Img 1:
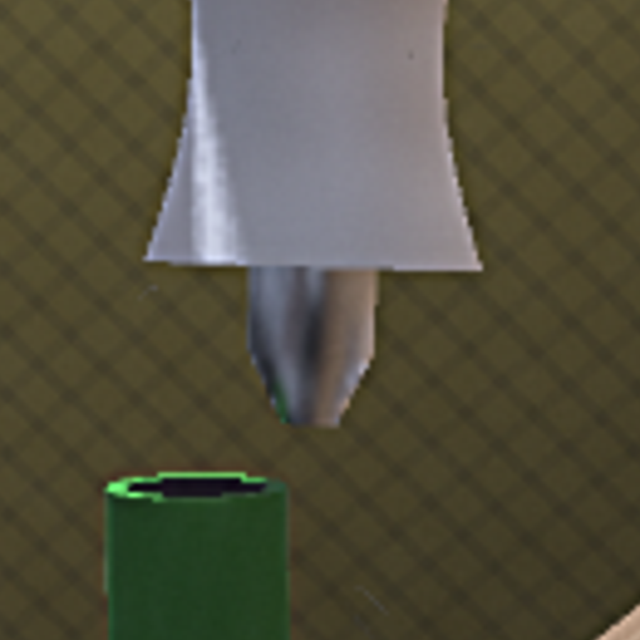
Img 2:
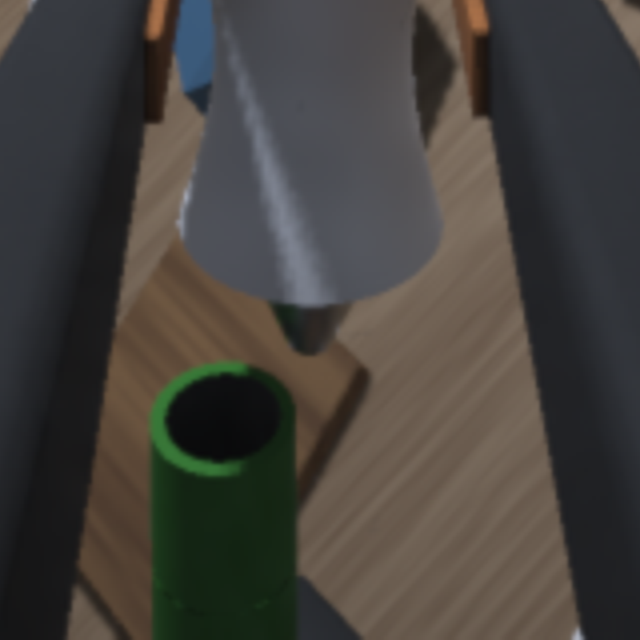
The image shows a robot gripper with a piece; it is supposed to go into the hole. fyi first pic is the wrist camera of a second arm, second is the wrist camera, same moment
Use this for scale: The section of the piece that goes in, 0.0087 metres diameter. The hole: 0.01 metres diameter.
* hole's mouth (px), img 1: (196, 486)
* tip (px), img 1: (308, 423)
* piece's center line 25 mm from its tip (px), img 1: (316, 57)
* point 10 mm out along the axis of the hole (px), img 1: (194, 340)
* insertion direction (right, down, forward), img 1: [0.01, 1.00, -0.09]
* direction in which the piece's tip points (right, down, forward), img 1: [-0.03, 0.99, -0.11]
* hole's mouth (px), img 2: (223, 416)
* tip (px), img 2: (309, 340)
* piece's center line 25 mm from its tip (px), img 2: (313, 51)
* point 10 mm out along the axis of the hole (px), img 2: (221, 301)
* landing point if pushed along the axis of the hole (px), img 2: (310, 390)
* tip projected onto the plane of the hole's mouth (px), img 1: (310, 489)
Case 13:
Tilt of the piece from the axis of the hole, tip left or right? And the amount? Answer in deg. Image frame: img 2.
left, 1°
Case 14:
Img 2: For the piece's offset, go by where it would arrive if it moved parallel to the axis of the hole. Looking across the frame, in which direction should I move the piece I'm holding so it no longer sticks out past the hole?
To the left.
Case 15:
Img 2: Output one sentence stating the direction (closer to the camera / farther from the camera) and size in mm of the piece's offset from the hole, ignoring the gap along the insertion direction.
The piece is 3 mm farther from the camera.
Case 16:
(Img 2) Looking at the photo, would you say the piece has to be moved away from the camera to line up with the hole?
No
